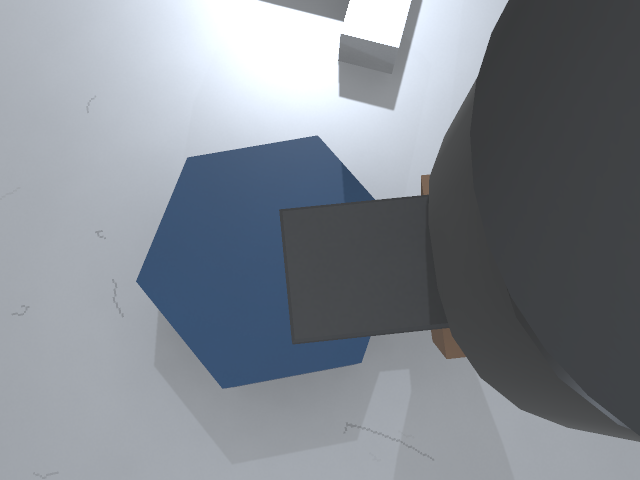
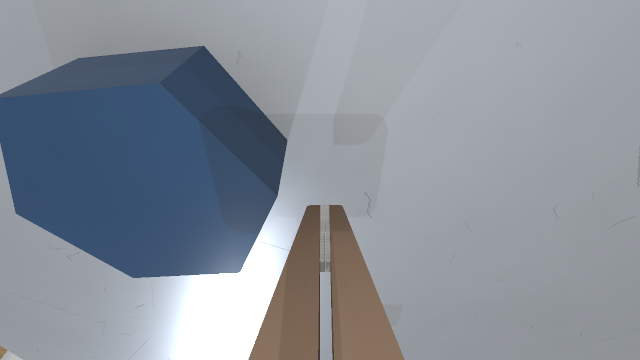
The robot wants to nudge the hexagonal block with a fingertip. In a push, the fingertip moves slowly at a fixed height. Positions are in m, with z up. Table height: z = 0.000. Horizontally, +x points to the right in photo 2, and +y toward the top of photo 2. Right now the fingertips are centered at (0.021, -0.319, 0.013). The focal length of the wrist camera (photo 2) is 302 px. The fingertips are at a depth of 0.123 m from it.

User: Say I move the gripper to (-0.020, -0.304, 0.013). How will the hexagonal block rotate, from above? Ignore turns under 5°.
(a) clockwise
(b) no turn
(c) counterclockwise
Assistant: b

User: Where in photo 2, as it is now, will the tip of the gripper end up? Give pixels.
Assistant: (216, 180)

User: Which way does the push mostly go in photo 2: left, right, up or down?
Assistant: left

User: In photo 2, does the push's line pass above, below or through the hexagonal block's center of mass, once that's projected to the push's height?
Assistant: Through it

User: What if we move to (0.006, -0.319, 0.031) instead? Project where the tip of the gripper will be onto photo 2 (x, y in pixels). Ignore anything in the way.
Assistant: (283, 243)

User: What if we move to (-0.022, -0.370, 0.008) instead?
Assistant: (240, 274)

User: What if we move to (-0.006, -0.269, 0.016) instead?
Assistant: (234, 94)

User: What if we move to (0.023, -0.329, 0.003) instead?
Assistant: (328, 212)

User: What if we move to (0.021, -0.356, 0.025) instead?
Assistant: (324, 287)

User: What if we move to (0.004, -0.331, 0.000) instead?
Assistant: (286, 208)

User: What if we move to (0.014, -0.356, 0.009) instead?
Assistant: (309, 259)
